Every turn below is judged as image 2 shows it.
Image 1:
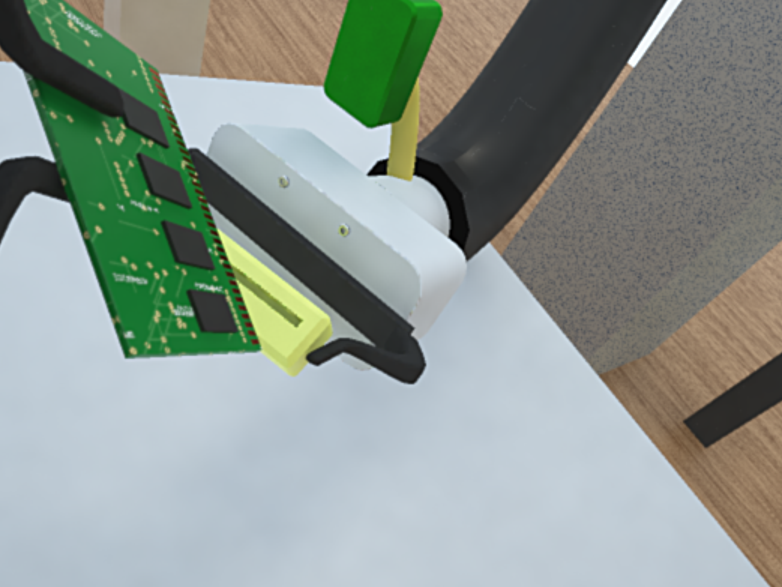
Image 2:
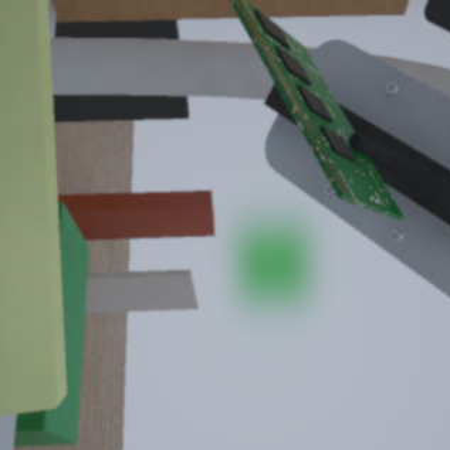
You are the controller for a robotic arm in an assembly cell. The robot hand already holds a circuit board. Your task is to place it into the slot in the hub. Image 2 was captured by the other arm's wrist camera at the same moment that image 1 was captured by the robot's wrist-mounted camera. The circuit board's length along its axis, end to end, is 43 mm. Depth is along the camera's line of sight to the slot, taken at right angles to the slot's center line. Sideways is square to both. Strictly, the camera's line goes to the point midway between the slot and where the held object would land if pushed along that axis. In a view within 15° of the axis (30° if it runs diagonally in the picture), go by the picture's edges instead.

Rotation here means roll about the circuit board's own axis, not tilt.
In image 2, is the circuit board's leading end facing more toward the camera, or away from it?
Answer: Toward
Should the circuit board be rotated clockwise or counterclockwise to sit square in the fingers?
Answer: Counterclockwise
